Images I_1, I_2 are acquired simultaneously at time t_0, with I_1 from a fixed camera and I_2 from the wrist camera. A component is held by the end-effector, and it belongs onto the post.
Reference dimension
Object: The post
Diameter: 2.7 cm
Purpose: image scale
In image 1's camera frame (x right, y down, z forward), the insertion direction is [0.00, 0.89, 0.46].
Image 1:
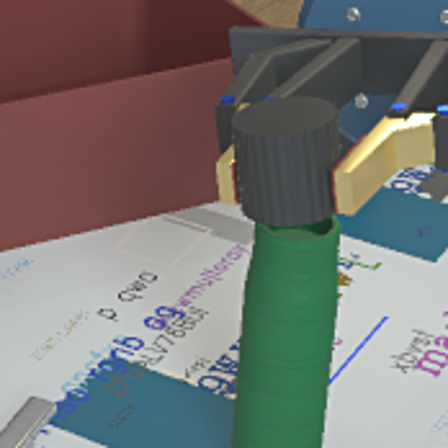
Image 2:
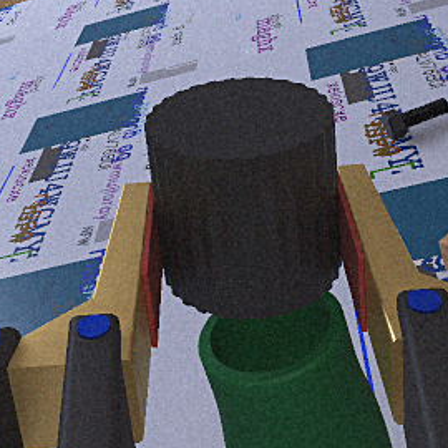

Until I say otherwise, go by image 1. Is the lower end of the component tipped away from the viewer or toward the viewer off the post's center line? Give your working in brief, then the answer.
Lower end at (293, 204)
20 mm back along its center line: (286, 145)
If it were straight, that would be at (298, 147)
The difference has a component of 1.9 px away from the viewer
At about 1.47 px/mm, that's 1.9 / 1.47 = 1.3 mm
Its top leans asin(1.3 / 20) = 4° that way, so its lower end points toward the viewer
Final answer: toward

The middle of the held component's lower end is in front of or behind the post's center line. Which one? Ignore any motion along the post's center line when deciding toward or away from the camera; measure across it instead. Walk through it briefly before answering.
Image 1: lower end at (293, 204), post at (298, 220)
Image 2: lower end at (251, 262), post at (269, 326)
Let g be the gap along the axis, d the offset away from image 1's camera, and s the offset to the right in image 1
s ≈ -2.0 mm
In image 1 it looks 5.0 mm out along the axis: 0.87 g + 0.49 d = 5.0
In image 2 it looks 11.6 mm out along the axis: 0.79 g - 0.6 d - 0.13 s = 11.6
Solving: g = 9.4 mm, d = -6.5 mm
Final answer: in front

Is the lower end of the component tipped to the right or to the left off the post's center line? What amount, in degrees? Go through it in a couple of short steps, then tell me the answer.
Lower end at (293, 204)
20 mm back along its center line: (286, 145)
If it were straight, that would be at (298, 147)
The difference has a component of 12.1 px to the left
At about 3.3 px/mm, that's 12.1 / 3.3 = 3.7 mm
Its top leans asin(3.7 / 20) = 11° that way, so its lower end points to the right
Final answer: 11 degrees right

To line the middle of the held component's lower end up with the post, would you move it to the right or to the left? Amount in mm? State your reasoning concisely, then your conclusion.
Lower end at (293, 204), post at (298, 220)
Gap along the axis ≈ 9.4 mm
Pushed straight on, it lands at (290, 230)
Its miss has a component of 6.5 px to the left
Scale that way ≈ 3.22 px/mm
Offset = 6.5 / 3.22 = 2.0 mm
Final answer: 2.0 mm right

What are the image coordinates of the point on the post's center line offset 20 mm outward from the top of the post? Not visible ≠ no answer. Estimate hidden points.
(303, 165)

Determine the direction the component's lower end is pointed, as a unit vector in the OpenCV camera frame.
[0.17, 0.92, 0.36]

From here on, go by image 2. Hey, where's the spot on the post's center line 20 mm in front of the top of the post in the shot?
(238, 234)

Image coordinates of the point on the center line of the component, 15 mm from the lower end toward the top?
(245, 190)

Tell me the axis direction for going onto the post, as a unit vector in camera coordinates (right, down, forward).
[0.29, 0.90, 0.32]

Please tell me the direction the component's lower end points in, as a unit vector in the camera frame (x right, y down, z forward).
[0.10, 0.93, 0.34]

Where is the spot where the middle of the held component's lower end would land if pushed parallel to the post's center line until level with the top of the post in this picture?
(265, 303)
